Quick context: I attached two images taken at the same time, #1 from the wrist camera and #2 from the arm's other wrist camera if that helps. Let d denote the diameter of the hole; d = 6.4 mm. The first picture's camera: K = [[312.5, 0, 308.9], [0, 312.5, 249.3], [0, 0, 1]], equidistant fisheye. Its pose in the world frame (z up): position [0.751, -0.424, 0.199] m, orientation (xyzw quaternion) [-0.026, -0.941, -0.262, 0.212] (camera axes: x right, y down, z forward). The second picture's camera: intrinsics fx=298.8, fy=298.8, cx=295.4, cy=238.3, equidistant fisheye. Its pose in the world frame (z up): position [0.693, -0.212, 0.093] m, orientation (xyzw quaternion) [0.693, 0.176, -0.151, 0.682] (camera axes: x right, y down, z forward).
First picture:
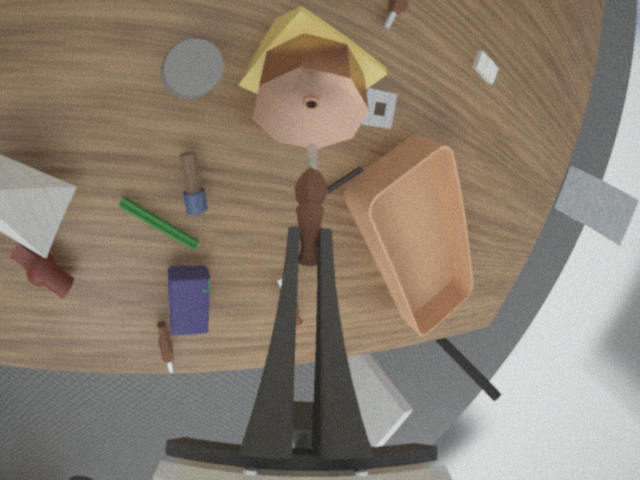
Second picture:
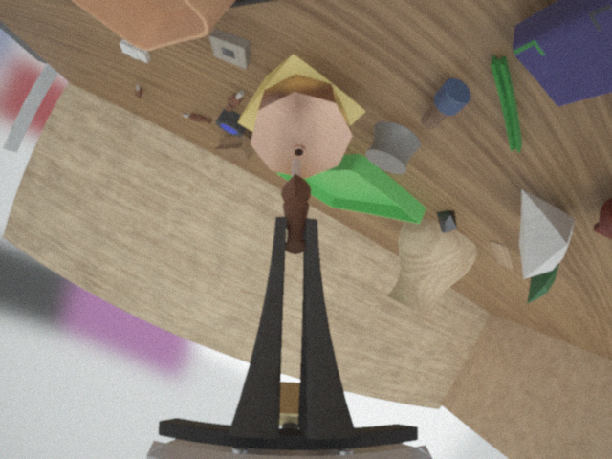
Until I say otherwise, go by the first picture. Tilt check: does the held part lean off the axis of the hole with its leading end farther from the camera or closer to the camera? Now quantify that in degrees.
0°

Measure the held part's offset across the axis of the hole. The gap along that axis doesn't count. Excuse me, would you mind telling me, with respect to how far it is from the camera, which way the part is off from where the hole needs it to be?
Too far from the camera

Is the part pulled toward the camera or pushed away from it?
pushed

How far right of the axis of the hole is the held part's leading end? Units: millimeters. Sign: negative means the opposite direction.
1.4

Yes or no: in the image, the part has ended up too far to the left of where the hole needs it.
No
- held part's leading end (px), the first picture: (312,146)
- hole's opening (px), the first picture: (311,104)
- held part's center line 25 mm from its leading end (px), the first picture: (311,184)
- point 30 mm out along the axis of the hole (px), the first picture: (310,144)
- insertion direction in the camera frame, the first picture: [0.03, -0.94, 0.35]
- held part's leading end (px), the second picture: (296,161)
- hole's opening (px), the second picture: (299,152)
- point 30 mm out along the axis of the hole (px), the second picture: (298,179)
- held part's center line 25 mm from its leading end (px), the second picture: (296,188)
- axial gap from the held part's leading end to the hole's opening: 24.1 mm
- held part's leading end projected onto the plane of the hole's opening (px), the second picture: (297,141)
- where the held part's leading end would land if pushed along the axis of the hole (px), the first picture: (313,115)
